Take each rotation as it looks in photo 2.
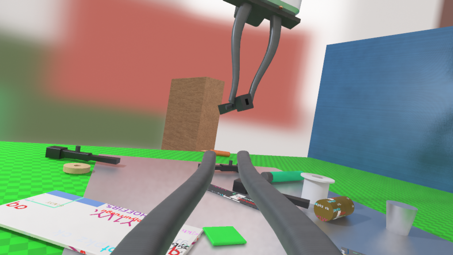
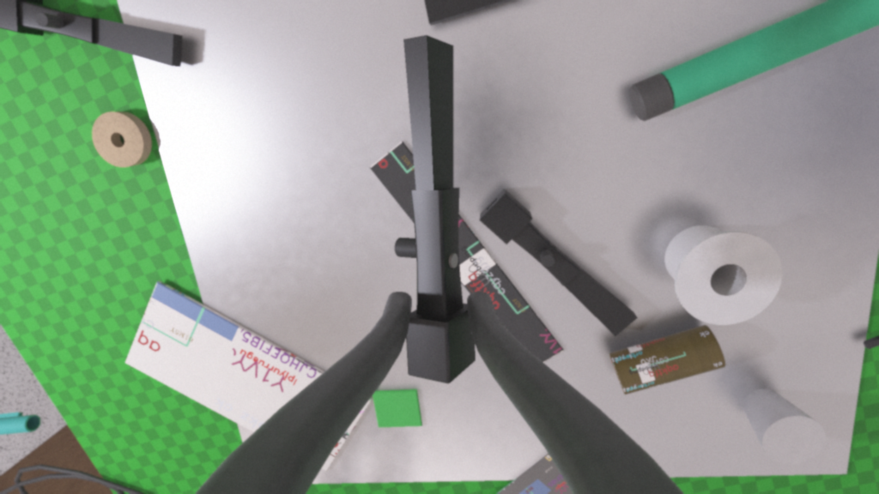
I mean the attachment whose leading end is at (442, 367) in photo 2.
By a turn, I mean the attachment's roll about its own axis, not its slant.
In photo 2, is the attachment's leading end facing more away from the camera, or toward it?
away
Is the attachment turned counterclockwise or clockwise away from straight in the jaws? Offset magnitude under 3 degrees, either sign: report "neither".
clockwise
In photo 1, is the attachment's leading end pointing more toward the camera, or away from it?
toward
